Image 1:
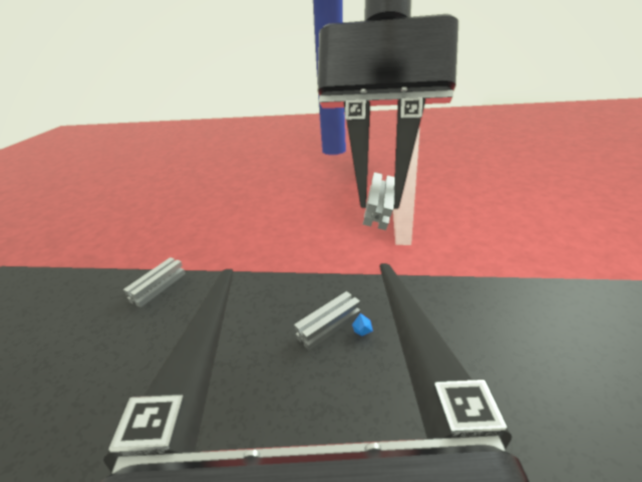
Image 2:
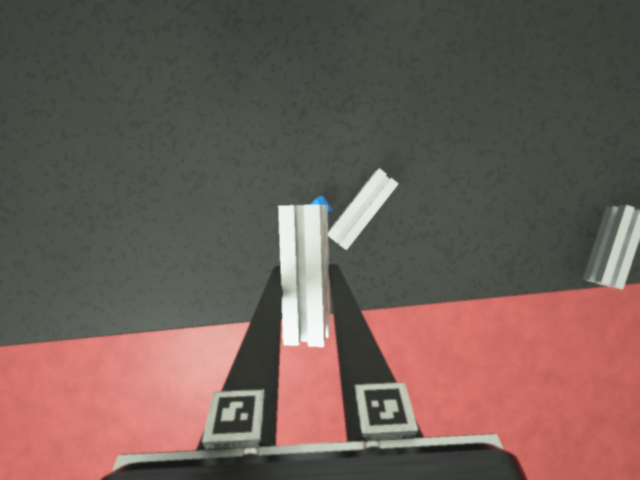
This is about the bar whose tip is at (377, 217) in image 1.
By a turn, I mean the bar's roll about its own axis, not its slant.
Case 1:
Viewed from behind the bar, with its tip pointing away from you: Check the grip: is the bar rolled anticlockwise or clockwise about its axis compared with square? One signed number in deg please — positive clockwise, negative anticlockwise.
-14
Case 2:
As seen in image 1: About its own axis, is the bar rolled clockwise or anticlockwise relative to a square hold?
Clockwise
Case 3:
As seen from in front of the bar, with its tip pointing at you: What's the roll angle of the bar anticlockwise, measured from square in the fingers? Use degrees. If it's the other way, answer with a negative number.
-14
